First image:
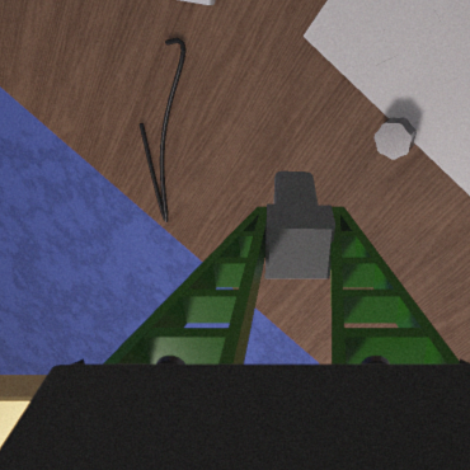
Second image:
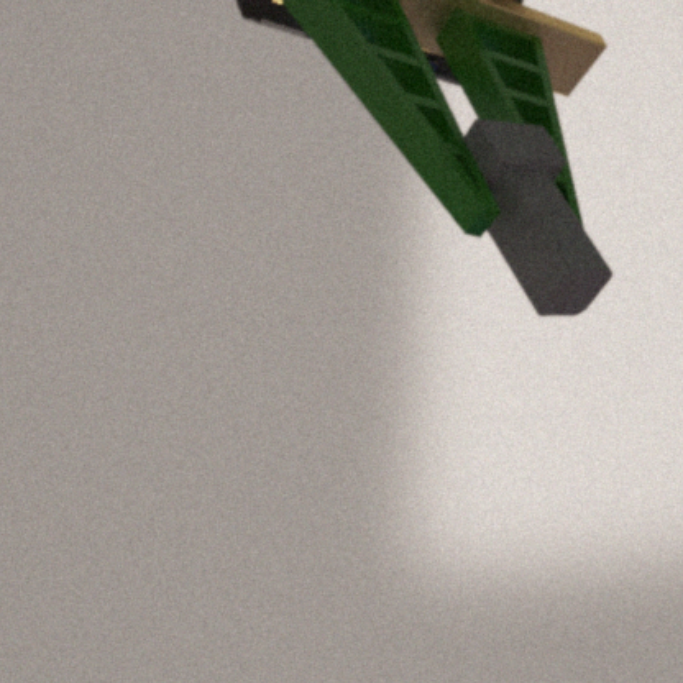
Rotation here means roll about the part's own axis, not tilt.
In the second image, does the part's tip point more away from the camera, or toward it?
Toward
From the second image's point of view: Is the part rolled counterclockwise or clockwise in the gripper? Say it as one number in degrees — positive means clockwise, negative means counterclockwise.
-5
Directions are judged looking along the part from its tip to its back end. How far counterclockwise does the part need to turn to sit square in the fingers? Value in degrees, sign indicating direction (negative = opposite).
-5
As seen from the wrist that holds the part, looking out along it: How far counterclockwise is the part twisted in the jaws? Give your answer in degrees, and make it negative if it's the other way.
-5
